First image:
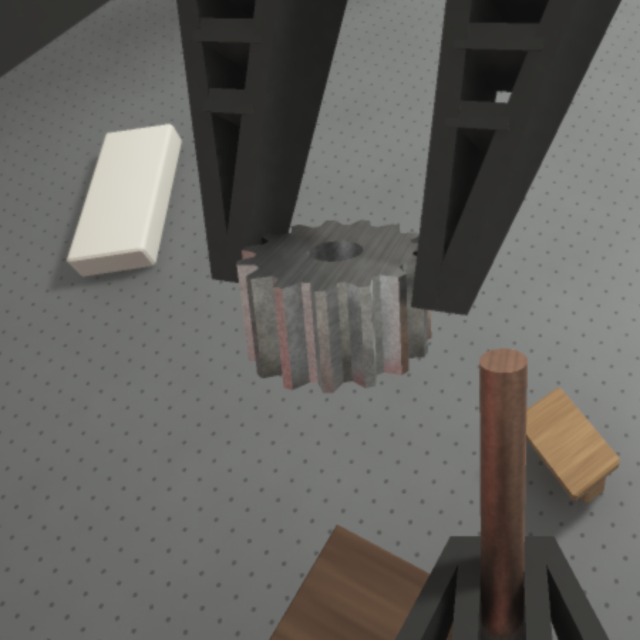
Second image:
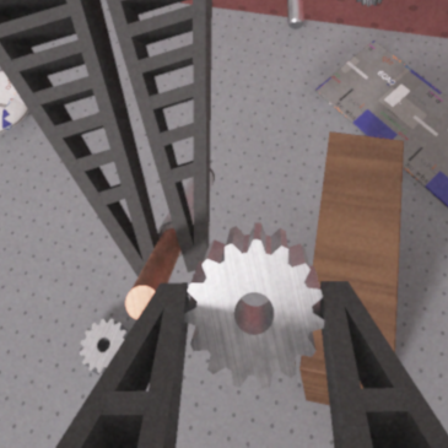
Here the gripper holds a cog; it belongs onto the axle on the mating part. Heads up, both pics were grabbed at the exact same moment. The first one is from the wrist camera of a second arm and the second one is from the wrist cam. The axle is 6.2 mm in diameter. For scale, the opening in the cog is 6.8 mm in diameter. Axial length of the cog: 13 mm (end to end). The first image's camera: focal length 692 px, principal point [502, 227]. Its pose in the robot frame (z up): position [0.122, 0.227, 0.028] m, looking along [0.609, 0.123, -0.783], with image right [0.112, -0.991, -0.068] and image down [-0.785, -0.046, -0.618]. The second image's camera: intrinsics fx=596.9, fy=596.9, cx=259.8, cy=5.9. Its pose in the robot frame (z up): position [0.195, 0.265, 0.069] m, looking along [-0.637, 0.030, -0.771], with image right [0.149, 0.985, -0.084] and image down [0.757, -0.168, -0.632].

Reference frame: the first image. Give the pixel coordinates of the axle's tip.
[503, 360]
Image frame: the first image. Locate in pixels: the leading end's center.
[342, 342]
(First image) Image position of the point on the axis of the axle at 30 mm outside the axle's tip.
[504, 126]
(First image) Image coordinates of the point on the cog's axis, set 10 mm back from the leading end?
[337, 273]
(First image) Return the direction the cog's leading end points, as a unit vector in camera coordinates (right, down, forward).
[-0.02, 0.94, 0.35]
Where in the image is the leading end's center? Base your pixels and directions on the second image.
[255, 287]
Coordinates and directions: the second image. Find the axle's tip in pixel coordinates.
[142, 302]
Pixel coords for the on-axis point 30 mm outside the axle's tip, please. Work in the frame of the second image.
[102, 385]
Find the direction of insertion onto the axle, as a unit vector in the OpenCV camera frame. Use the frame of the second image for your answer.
[-0.01, 0.11, 0.99]
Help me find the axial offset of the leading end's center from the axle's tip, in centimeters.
0.05 cm
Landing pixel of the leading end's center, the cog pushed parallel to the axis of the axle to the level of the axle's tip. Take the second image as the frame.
[255, 286]
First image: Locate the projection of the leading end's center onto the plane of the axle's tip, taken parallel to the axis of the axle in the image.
[342, 346]
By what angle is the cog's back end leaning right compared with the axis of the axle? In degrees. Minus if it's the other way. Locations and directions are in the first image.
1
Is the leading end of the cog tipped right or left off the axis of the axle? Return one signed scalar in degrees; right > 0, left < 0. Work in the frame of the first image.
-1
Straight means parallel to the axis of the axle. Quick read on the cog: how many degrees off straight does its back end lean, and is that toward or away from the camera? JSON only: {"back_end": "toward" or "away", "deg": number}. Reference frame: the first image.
{"back_end": "toward", "deg": 2}
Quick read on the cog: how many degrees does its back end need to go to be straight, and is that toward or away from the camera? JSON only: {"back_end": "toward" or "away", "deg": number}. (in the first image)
{"back_end": "away", "deg": 2}
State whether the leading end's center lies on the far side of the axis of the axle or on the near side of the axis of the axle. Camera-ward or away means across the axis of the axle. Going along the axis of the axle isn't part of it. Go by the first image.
Far side
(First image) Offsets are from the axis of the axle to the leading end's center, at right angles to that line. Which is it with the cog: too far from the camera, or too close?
Too far from the camera, 6.3 mm.
